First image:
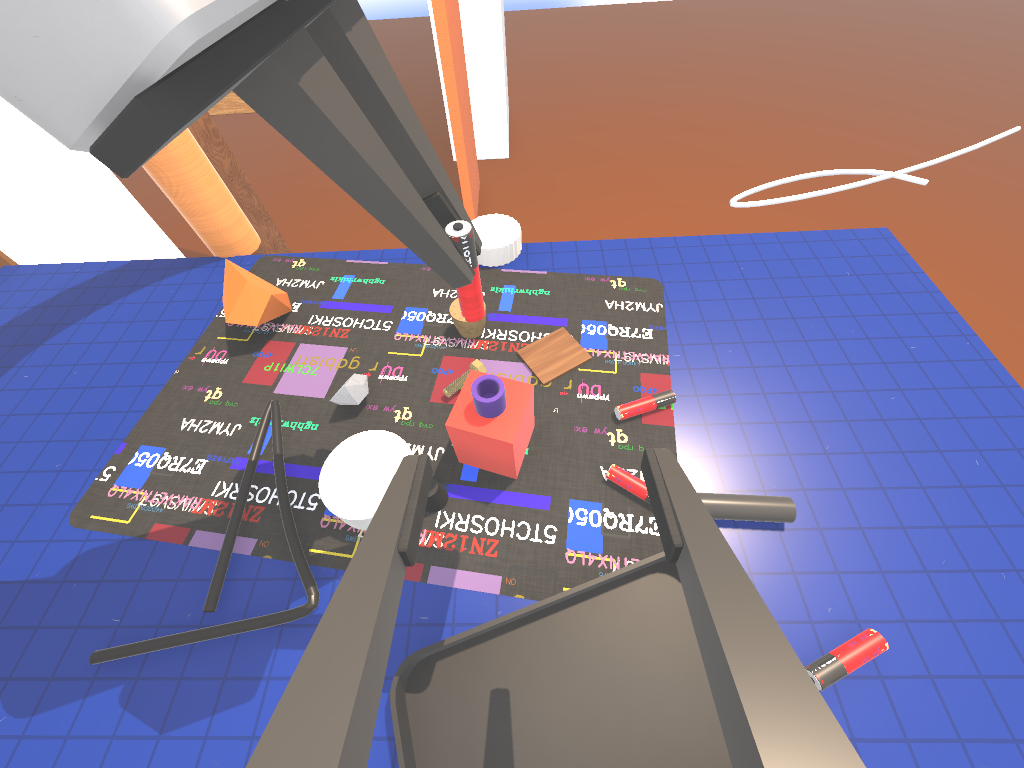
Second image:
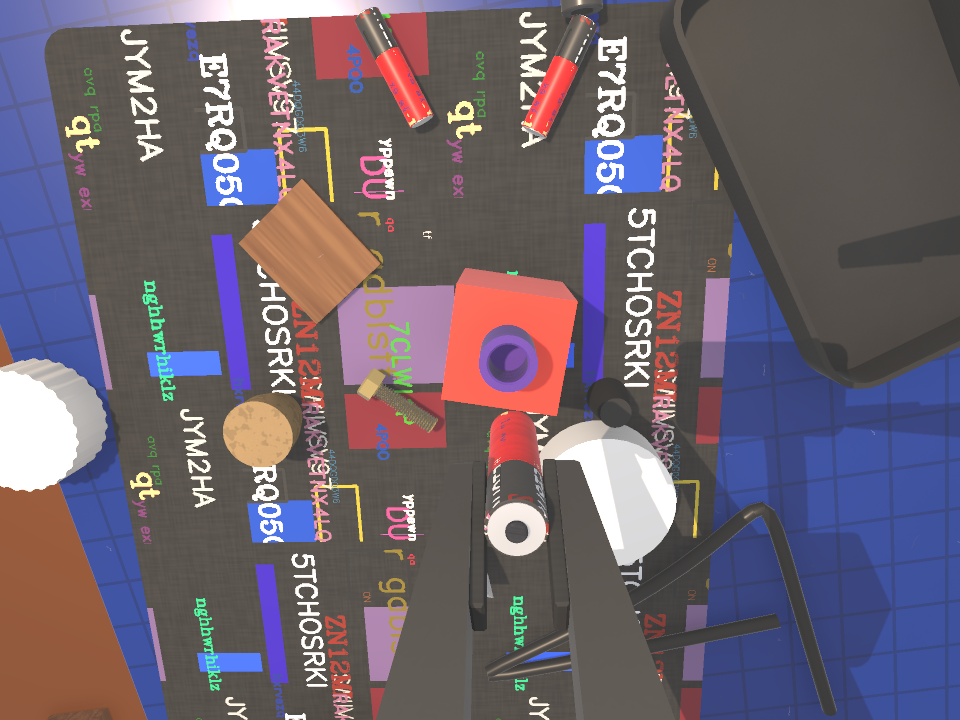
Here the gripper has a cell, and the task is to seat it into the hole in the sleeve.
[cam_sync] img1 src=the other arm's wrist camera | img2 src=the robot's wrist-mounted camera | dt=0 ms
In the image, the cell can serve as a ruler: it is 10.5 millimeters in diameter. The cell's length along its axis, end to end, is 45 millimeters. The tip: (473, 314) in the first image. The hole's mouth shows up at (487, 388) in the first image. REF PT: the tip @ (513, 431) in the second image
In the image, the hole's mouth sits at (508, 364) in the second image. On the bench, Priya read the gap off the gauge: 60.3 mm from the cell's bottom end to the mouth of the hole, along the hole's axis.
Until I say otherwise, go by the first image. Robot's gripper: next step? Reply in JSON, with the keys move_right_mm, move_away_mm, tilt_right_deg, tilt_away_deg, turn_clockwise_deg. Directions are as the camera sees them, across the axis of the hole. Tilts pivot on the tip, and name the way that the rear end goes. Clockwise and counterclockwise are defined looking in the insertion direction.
{"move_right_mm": 0.5, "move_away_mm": 0.3, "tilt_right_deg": 0, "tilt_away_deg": 0, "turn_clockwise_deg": 0}
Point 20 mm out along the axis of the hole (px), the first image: (484, 367)
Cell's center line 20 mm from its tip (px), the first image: (467, 279)
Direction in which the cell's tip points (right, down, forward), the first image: [0.05, 0.57, 0.82]
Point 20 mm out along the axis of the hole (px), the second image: (509, 381)
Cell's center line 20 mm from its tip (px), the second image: (514, 467)
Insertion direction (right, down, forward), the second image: [0.03, -0.25, 0.97]
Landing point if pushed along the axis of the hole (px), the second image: (509, 365)
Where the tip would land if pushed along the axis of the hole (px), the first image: (486, 388)
